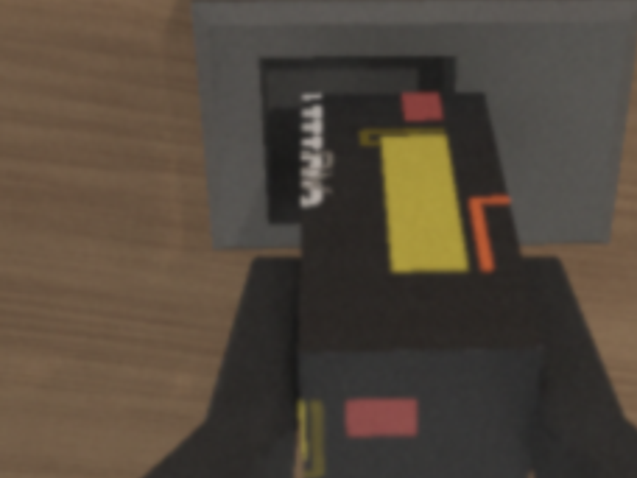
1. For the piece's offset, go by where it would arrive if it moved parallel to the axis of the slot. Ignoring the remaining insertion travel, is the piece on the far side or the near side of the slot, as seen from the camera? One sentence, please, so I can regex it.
It is on the far side.

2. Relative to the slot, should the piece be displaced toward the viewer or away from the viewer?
Toward the viewer

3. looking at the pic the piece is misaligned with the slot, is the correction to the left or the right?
to the left
